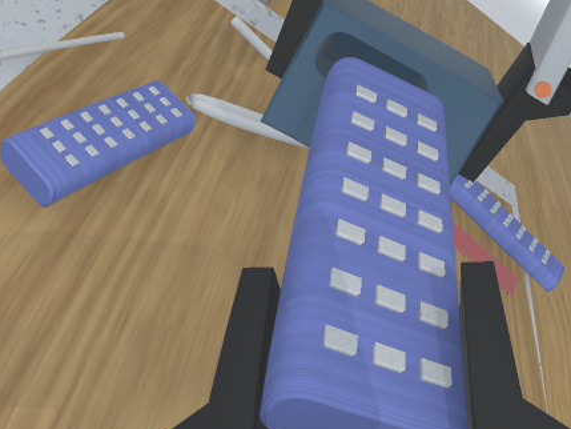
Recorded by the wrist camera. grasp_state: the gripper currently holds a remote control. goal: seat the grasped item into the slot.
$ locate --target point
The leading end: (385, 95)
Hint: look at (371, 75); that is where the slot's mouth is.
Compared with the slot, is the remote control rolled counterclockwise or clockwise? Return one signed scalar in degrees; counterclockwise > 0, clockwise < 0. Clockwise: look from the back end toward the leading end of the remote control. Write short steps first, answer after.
Across its leading end, its midline runs from (333, 71) to (435, 119)
Matched to the slot, that would run from (333, 70) to (434, 120)
So it's rolled about 1° counterclockwise
=> 1
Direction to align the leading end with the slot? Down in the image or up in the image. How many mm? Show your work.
Leading end at (385, 95), slot at (371, 75)
Gap along the axis ≈ 11.2 mm
Pushed straight in, it lands at (387, 85)
Its miss has a component of 10.5 px down in the image
Scale that way ≈ 3.64 px/mm
Offset = 10.5 / 3.64 = 2.9 mm
=> 2.9 mm up
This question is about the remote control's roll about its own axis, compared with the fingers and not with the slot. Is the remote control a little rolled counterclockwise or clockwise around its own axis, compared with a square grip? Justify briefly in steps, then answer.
Across its leading end, its midline runs from (333, 71) to (435, 119)
Square in the fingers, that would run from (328, 97) to (443, 93)
So it's rolled about 31° clockwise
=> Clockwise
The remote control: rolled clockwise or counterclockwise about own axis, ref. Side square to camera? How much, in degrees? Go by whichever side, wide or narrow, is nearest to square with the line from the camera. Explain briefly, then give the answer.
Across its leading end, its midline runs from (333, 71) to (435, 119)
Square to the camera, that would run from (327, 91) to (442, 99)
So it's rolled about 24° clockwise
=> 24° clockwise
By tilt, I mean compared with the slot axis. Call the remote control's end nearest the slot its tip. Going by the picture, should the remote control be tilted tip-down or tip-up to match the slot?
tip-down
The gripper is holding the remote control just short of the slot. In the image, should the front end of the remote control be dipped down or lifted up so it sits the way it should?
down
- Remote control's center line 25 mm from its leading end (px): (381, 149)
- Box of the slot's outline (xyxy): [315, 32, 428, 117]
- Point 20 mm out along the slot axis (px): (366, 93)
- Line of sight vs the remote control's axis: 29°
